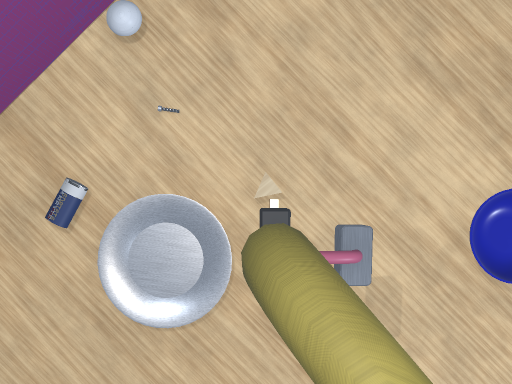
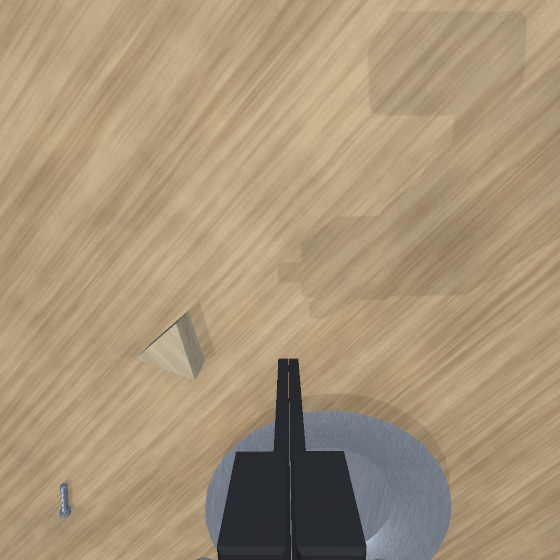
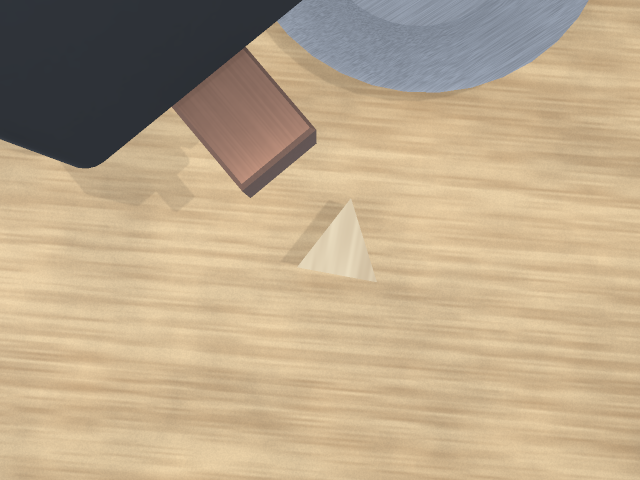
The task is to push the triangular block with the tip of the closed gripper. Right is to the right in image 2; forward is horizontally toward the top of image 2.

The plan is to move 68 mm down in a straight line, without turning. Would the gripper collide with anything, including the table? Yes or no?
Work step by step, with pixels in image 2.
Path of the gripper's tip: [288, 367] to [287, 319]
Height above the table: 51 mm to -17 mm
After 51 mm, a finger hits the table at [289, 334].
Answer: Yes
